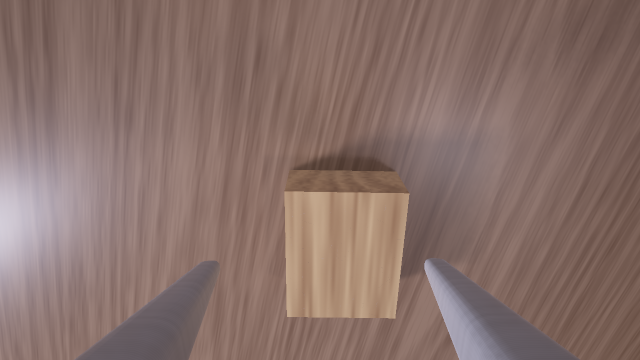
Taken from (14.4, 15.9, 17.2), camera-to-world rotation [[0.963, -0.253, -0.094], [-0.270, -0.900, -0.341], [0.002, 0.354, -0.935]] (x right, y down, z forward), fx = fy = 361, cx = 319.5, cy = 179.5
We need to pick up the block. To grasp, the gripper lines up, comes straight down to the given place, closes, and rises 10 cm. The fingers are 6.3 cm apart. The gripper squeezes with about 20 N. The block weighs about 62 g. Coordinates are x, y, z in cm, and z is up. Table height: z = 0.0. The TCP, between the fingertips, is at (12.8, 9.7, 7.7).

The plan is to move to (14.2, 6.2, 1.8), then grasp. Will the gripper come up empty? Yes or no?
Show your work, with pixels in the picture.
Open fingertips: (304, 249) and (432, 247)
Their height above the table: 1.8 cm
Way in: a finger hits the block at (294, 257).
Answer: Yes
